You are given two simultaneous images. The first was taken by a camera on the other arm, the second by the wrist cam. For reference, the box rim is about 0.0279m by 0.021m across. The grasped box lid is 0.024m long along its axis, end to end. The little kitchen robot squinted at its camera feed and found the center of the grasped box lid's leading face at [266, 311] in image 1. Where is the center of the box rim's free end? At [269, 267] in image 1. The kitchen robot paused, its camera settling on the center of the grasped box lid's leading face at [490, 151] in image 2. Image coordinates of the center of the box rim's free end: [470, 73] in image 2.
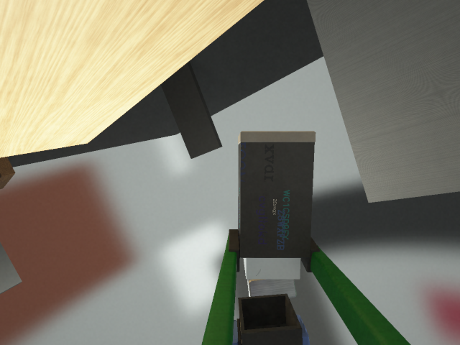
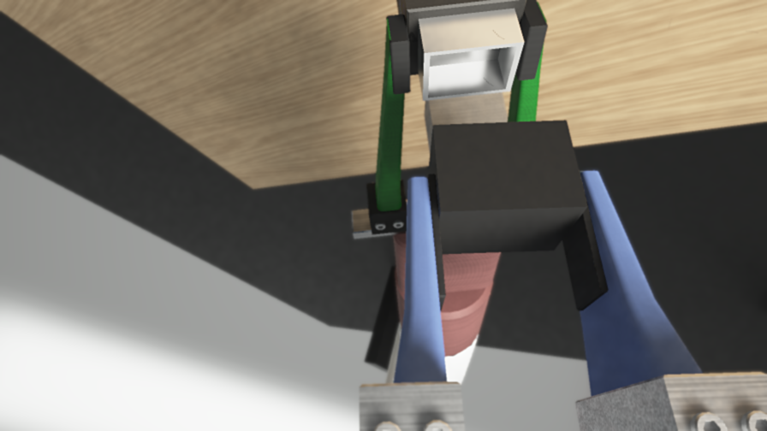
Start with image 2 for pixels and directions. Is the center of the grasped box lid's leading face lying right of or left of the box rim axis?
Right

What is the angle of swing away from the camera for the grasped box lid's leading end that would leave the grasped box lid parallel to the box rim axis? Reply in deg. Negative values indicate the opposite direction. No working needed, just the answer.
-3

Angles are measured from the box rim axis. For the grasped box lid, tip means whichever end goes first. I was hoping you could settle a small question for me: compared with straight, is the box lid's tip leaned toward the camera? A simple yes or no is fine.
No

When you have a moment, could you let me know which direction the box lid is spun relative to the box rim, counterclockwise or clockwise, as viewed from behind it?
Clockwise

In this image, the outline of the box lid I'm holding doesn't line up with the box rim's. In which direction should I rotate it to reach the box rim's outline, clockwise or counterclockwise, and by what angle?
Counterclockwise, 2°.

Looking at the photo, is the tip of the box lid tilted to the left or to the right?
To the right.

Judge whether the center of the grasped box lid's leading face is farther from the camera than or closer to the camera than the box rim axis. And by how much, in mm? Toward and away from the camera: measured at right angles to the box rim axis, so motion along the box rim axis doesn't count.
Closer, 2.0 mm
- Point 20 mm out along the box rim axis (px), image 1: [268, 300]
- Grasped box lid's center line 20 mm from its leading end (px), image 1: [268, 340]
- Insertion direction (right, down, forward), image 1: [0.00, -0.99, -0.10]
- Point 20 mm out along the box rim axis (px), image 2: [482, 128]
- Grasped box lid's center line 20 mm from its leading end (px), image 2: [500, 217]
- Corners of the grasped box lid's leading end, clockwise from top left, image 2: [432, 124], [566, 119], [538, 174], [427, 178]
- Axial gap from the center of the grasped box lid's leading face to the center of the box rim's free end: 28.8 mm
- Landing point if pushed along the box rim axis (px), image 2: [472, 68]
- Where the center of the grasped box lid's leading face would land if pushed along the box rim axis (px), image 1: [267, 265]

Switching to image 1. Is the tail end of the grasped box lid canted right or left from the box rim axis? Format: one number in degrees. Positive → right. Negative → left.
3
